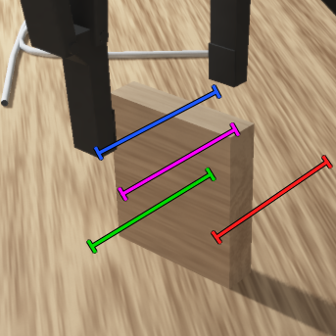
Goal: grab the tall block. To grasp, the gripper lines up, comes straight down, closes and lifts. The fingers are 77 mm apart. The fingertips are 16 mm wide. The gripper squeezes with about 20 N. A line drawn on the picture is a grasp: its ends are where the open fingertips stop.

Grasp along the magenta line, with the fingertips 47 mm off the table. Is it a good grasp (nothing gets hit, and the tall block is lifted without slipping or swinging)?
Yes.
